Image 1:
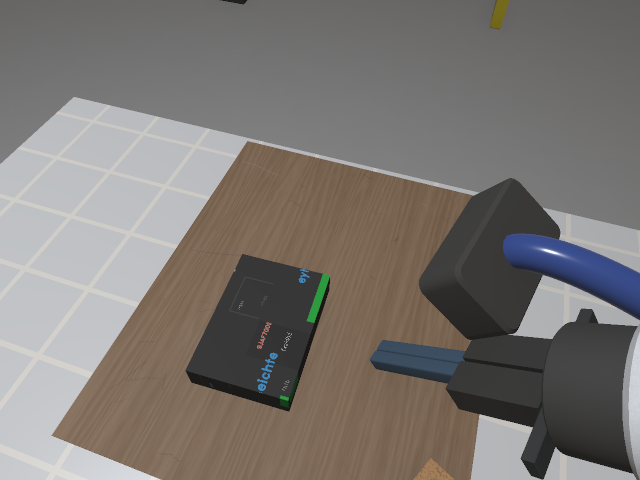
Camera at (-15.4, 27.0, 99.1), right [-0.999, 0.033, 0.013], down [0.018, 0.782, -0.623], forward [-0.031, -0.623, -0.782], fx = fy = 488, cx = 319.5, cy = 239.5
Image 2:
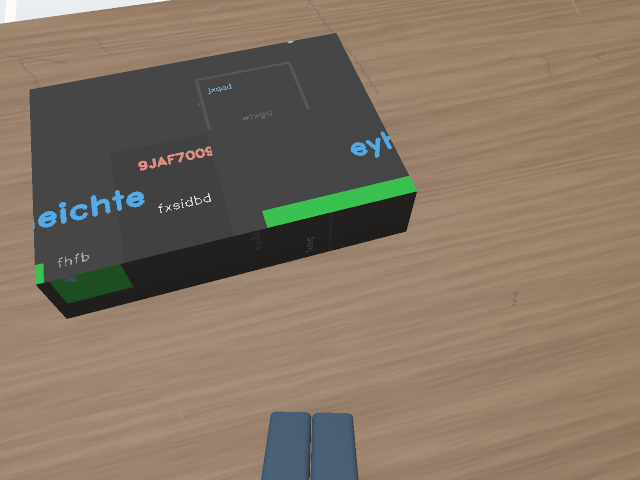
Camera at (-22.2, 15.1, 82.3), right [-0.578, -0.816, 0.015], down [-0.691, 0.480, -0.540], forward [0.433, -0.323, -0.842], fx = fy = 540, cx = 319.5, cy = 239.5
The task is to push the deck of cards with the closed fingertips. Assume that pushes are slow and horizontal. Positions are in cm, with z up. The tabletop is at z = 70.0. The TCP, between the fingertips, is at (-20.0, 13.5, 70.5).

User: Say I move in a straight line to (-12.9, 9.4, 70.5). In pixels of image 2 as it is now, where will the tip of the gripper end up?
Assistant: (288, 142)

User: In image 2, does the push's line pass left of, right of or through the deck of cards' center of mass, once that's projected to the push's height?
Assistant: Right of it

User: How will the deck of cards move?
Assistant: It slides, and turns counterclockwise by about 30° (seen from above).

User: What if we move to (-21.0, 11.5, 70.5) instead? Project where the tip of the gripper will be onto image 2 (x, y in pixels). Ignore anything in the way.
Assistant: (415, 413)
